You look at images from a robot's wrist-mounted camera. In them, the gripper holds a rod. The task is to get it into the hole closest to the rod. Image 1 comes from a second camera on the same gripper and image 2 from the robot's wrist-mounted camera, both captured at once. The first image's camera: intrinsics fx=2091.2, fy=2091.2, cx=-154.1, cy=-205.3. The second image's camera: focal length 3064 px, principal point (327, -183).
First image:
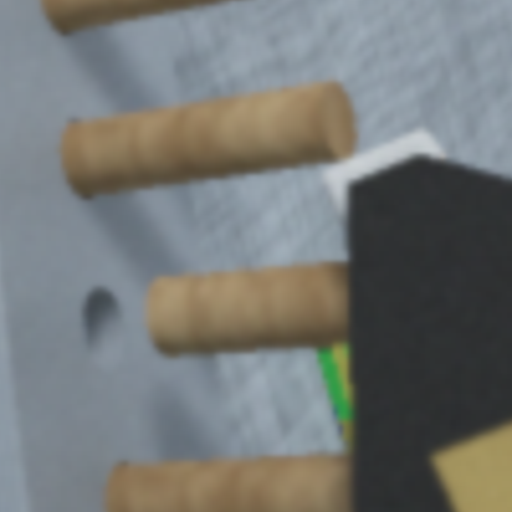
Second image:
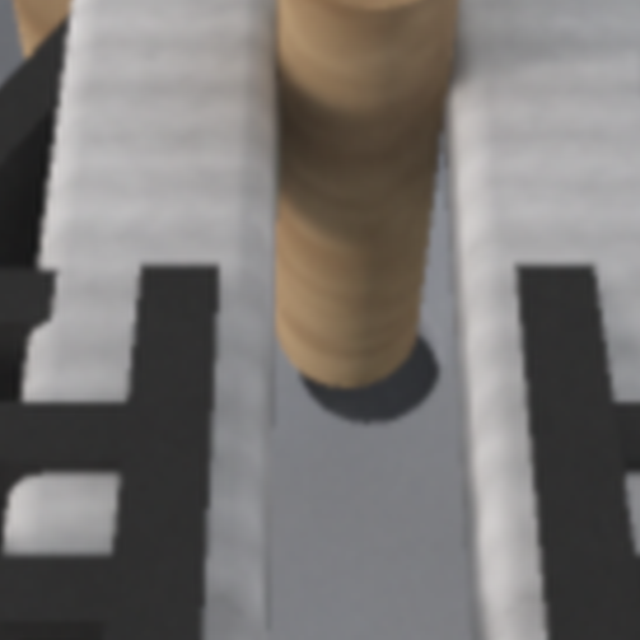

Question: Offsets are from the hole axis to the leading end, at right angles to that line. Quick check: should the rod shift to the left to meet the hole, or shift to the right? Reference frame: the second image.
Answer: It should shift to the right.
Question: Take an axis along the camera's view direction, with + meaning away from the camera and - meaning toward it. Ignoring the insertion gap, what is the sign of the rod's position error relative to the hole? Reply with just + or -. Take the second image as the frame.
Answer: -
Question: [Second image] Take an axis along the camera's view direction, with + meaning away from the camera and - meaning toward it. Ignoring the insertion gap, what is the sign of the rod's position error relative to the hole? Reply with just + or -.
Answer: -
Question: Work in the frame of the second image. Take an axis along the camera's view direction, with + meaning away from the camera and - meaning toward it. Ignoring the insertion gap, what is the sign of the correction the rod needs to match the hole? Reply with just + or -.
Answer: +
